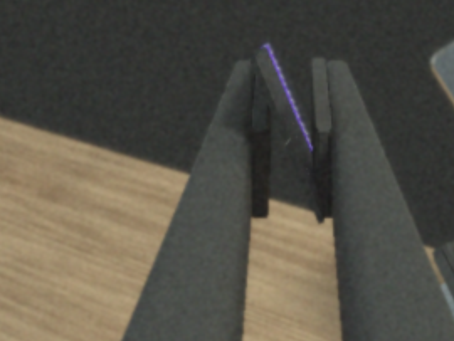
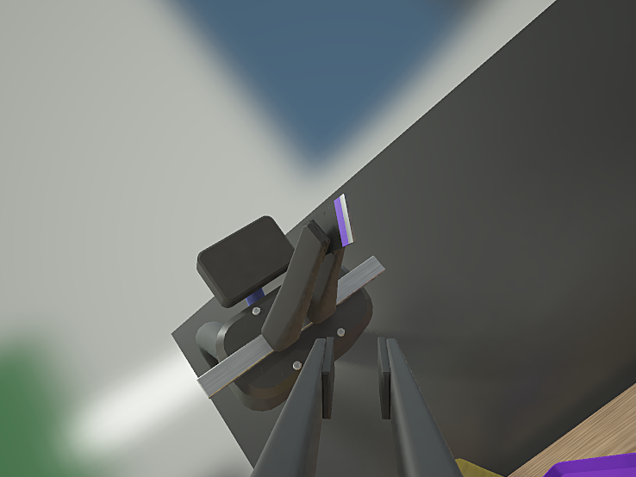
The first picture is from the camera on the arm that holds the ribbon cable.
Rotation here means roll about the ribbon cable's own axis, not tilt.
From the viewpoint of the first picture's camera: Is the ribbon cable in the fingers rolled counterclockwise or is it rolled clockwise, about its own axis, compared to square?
counterclockwise

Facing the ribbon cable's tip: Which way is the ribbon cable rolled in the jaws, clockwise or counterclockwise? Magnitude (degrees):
clockwise, 23°

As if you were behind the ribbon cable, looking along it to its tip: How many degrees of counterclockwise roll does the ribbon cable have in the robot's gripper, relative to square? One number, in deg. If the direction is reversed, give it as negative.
23

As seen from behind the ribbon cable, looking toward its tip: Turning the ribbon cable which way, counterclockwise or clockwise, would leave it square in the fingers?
clockwise
